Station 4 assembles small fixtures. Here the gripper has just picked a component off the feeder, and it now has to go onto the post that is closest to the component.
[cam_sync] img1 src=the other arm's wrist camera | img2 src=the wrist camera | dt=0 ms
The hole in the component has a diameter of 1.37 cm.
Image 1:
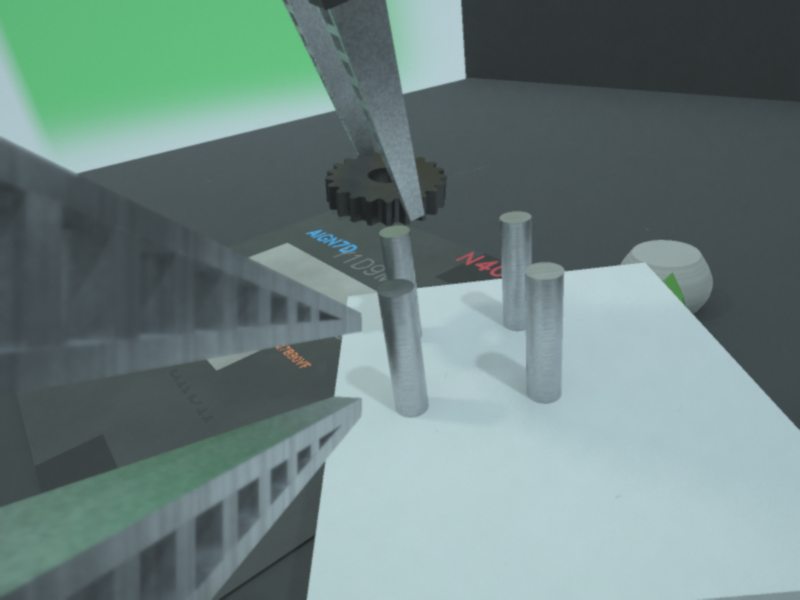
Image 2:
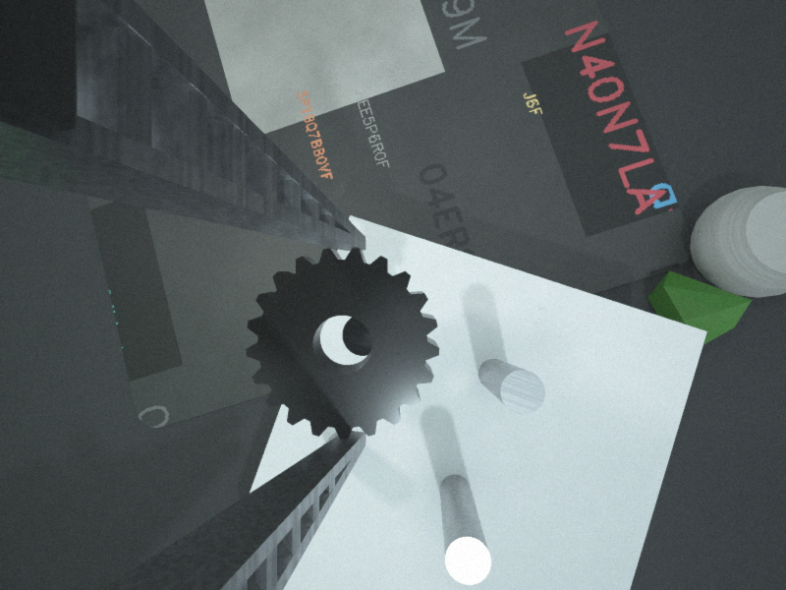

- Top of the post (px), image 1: (394, 231)
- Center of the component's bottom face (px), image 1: (386, 198)
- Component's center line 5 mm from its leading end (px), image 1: (386, 185)
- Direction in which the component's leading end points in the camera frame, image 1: [-0.01, 0.81, 0.59]
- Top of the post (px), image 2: (362, 334)
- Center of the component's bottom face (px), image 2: (347, 338)
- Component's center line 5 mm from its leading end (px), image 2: (344, 341)
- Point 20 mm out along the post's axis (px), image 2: (349, 335)
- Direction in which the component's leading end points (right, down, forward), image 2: [0.00, -0.06, 1.00]
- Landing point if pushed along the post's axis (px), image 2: (356, 337)
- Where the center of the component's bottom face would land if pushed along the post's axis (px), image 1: (391, 233)
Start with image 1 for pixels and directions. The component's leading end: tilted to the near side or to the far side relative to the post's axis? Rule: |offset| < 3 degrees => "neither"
Far side
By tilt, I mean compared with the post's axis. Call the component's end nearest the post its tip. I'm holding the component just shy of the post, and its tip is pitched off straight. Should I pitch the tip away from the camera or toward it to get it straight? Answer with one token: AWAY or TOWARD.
TOWARD
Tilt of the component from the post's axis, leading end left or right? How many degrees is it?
7 degrees left
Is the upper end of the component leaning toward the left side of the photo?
No
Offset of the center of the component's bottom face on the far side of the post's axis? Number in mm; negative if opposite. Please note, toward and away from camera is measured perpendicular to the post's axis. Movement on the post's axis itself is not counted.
-1
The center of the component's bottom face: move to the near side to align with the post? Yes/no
No
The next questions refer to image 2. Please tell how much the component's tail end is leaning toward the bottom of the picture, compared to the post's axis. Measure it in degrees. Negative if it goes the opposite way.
9
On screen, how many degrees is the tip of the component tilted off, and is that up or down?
9°, up
